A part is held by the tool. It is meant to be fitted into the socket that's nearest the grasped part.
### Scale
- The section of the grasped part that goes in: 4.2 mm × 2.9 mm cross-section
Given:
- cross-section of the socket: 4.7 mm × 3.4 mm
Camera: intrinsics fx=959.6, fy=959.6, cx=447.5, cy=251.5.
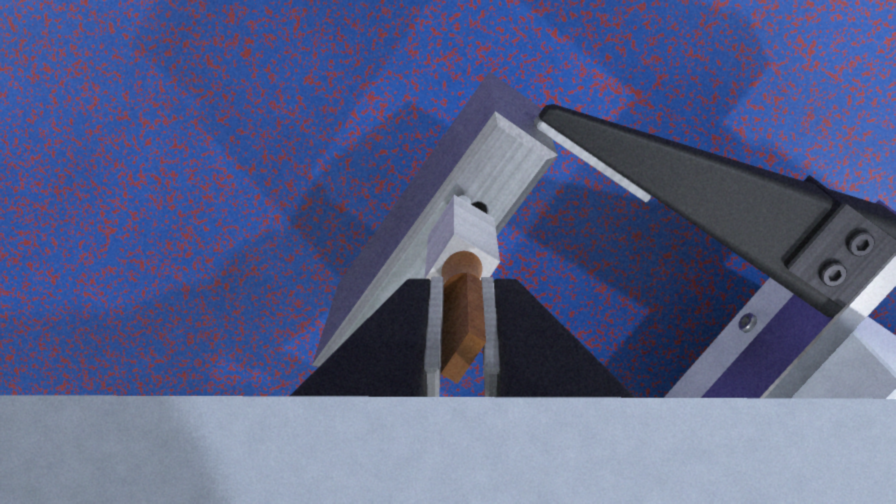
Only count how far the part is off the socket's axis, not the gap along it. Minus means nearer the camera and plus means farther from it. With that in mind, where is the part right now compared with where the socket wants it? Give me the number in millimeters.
-2.2 mm
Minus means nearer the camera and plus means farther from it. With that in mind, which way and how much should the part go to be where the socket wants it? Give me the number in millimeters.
+2.2 mm
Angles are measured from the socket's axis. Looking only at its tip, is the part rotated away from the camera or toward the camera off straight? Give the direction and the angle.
Away from the camera, 1.6°
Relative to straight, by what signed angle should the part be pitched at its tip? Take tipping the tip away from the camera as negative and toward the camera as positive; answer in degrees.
+1.6°
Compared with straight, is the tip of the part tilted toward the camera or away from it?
The tip is tilted 1.6° away from the camera.
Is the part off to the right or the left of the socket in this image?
The left
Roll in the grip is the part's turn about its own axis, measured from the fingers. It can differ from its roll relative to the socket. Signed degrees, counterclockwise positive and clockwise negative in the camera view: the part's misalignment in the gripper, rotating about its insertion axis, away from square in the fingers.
-31.7°
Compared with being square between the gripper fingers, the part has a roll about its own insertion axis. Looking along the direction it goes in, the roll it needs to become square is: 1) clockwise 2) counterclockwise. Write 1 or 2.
2
